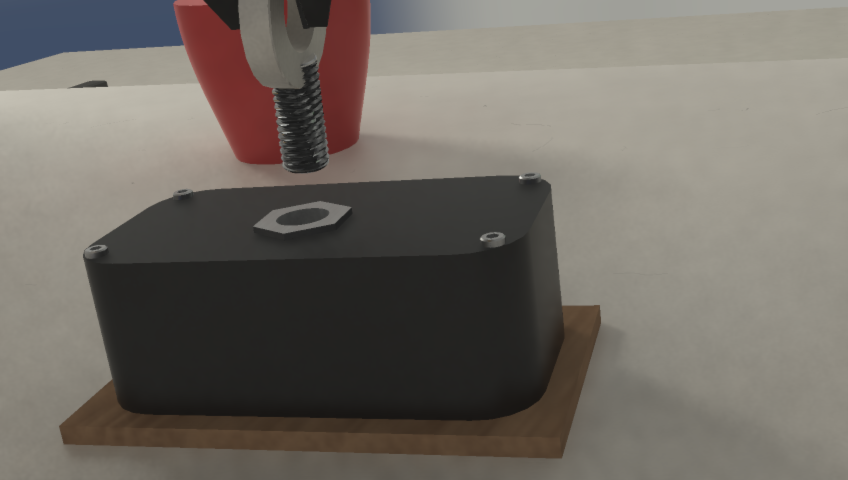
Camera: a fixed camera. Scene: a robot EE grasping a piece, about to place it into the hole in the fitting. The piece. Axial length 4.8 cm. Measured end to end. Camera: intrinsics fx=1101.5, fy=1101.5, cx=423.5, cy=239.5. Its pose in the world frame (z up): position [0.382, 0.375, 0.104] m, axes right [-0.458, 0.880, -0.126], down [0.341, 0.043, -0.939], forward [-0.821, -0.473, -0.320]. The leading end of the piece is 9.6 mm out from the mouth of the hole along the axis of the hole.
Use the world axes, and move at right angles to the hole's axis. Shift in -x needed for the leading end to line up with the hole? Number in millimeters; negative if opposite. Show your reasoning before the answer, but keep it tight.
Move right ≈ -2.5 mm, along [-0.59, 0.81, 0.00]
Move away from the camera ≈ -4.8 mm, along [-0.81, -0.59, 0.00]
x: -2.5 × -0.59 + -4.8 × -0.81 = 5.4 mm
Answer: -5.4
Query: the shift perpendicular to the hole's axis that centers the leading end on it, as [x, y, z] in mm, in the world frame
[5.3, 0.8, 0.0]
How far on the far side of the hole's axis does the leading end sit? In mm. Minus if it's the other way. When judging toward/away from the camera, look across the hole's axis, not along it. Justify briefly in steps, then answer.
Leading end at (306, 164), hole at (302, 216)
Gap along the axis ≈ 9.6 mm
Pushed straight in, it lands at (313, 208)
Its miss has a component of 6.5 px away from the camera
Scale that way ≈ 1.36 px/mm
Offset = 6.5 / 1.36 = 4.8 mm
Answer: +4.8
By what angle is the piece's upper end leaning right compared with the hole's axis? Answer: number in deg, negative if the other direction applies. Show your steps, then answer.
Leading end at (306, 164)
30 mm back along its center line: (287, 24)
If it were straight, that would be at (282, 19)
The difference has a component of 4.7 px right
At about 5.12 px/mm, that's 4.7 / 5.12 = 0.9 mm
Its upper end leans asin(0.9 / 30) = 2° that way, so its leading end points left
Answer: +2
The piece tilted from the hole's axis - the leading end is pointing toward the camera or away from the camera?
Away
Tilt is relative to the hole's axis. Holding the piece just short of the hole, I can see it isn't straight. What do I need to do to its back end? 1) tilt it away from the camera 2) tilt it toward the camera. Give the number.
1
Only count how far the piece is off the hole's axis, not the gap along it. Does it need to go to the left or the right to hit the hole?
left
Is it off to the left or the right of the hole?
right
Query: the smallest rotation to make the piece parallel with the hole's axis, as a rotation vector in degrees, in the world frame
[8, -7, 0]
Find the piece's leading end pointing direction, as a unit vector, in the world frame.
[-0.13, -0.13, -0.98]
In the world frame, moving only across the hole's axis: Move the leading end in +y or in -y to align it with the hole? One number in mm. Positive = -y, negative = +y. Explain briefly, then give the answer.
Move right ≈ -2.5 mm, along [-0.59, 0.81, 0.00]
Move away from the camera ≈ -4.8 mm, along [-0.81, -0.59, 0.00]
y: -2.5 × 0.81 + -4.8 × -0.59 = 0.8 mm
Answer: -0.8
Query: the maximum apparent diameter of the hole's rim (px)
54 px
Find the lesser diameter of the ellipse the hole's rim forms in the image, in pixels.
15 px
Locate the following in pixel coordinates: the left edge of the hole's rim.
(275, 221)
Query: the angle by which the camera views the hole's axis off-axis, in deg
73°
